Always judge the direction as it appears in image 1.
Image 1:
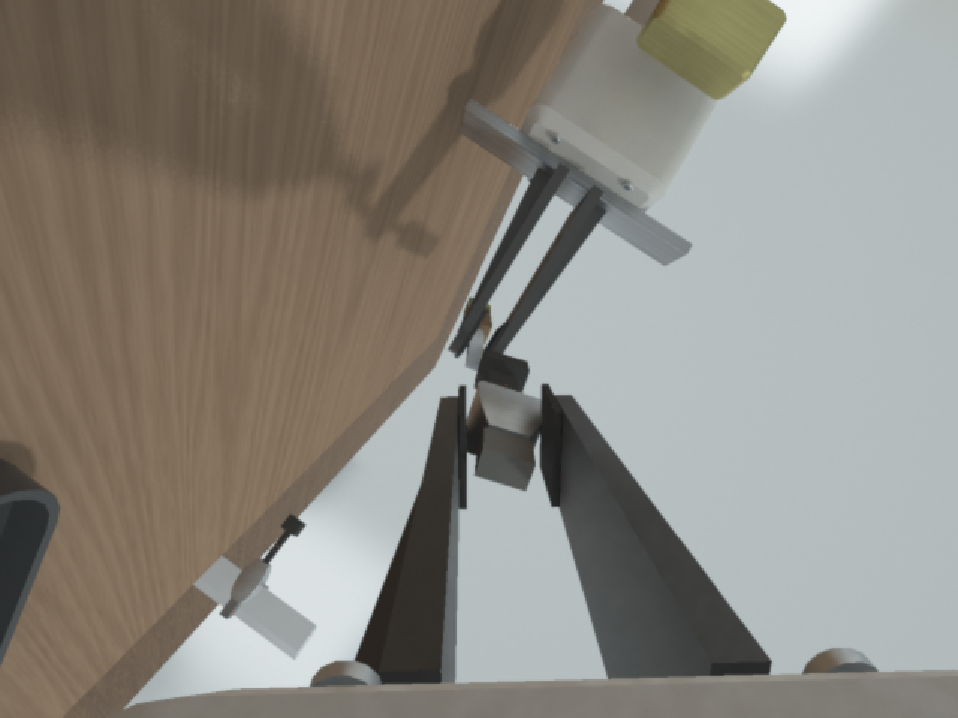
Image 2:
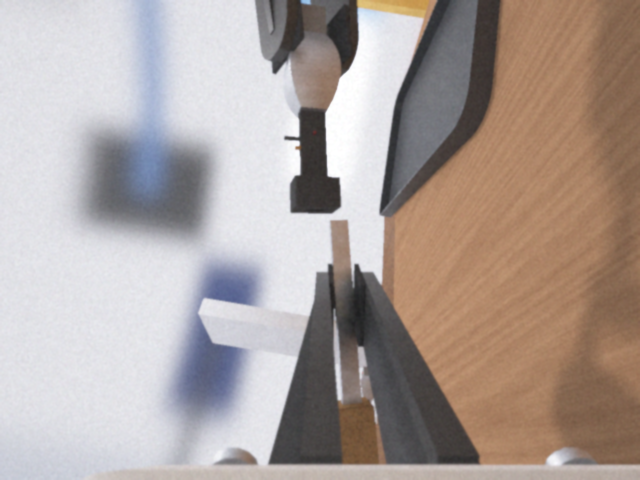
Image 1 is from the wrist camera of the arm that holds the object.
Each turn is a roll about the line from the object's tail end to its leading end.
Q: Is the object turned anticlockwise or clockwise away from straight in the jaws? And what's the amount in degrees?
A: Clockwise, 18°
